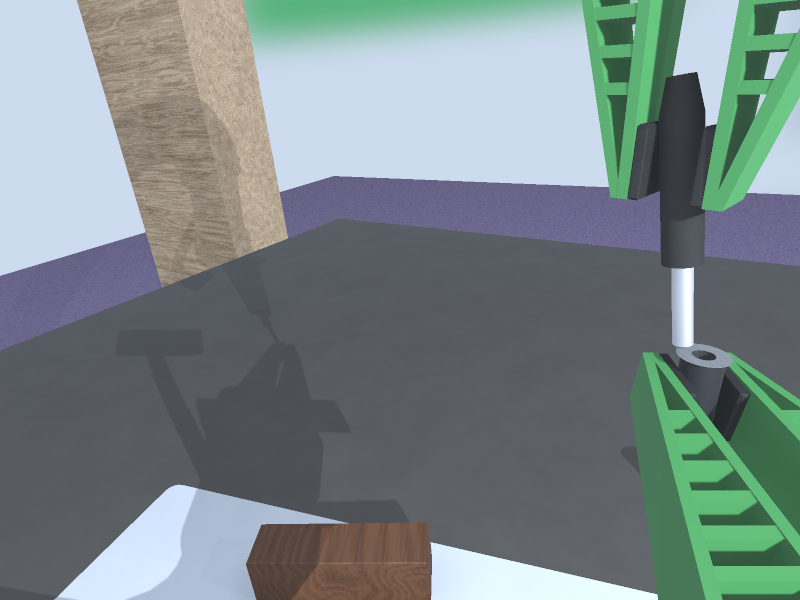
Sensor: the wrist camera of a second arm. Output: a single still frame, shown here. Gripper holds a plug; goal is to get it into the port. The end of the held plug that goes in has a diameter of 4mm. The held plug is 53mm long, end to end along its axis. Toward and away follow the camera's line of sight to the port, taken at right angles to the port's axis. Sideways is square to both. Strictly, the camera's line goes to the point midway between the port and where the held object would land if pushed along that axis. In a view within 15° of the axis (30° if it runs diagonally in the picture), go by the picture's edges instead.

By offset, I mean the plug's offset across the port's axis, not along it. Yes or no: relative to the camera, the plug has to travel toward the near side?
Yes

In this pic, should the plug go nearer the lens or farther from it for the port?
Nearer

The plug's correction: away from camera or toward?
Toward the camera.

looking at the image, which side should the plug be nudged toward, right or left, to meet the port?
right

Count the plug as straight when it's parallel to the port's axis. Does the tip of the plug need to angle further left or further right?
Further left
